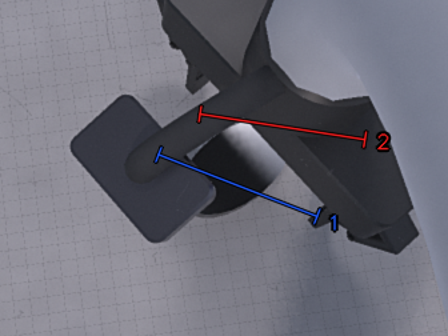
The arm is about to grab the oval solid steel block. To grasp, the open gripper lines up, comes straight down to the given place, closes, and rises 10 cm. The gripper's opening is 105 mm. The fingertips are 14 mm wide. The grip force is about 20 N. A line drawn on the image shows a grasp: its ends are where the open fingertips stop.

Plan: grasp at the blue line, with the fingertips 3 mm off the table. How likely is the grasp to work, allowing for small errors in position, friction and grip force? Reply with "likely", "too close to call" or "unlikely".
likely
